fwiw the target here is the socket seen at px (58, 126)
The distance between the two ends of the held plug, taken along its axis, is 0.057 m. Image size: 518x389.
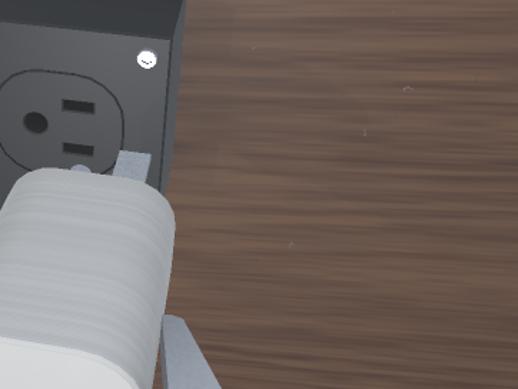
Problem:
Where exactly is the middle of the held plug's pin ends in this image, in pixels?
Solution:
[109, 176]

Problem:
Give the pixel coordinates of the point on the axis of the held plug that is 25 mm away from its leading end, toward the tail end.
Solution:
[83, 258]

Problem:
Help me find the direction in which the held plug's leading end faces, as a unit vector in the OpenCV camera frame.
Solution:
[0.17, -0.48, 0.86]

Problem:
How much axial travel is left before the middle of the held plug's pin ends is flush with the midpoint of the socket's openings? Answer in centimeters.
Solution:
3.08 cm

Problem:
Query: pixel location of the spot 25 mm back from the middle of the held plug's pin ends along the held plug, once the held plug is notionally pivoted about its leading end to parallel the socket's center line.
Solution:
[83, 258]

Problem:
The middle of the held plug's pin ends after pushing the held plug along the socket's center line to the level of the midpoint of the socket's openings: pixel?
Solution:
[132, 102]

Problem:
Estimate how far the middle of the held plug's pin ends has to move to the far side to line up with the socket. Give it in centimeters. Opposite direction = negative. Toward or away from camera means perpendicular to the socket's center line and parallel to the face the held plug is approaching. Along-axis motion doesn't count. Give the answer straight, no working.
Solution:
1.45

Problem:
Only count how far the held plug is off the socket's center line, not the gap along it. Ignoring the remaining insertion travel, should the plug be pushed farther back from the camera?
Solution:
Yes.

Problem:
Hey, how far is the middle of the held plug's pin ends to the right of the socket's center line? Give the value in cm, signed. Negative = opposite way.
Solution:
1.49

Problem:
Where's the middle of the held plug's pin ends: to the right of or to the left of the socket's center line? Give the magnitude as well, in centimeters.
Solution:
1.49 cm right

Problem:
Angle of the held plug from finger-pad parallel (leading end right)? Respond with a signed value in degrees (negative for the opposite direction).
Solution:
10

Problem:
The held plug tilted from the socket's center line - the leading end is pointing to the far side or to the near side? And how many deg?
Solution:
0°
